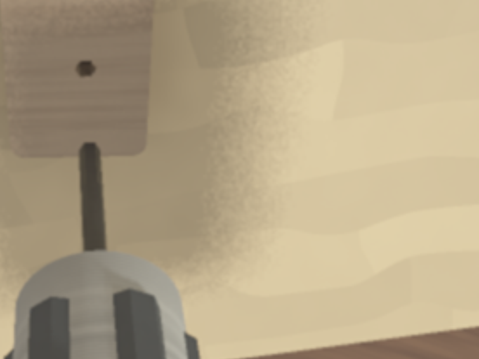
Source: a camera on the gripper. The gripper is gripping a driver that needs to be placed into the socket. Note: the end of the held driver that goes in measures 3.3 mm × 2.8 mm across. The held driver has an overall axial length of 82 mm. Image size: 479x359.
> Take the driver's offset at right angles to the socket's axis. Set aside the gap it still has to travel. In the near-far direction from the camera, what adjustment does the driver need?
Move it farther from the camera.
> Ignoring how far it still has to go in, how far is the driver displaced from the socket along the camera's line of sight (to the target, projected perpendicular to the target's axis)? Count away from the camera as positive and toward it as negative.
-0.8 mm
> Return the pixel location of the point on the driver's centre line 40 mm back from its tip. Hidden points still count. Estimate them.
[100, 348]
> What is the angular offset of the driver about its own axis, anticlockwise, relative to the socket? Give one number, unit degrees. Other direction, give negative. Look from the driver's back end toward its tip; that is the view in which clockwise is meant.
-1
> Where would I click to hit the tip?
[89, 149]
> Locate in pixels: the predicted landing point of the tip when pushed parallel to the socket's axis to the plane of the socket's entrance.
[85, 65]
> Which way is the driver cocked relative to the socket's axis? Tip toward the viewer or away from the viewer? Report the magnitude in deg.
away, 3 deg
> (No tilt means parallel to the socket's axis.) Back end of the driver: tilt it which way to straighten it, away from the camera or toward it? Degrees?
Away from the camera, 3°
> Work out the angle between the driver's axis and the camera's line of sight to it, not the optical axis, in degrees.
36 deg
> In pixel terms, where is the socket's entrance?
[85, 69]
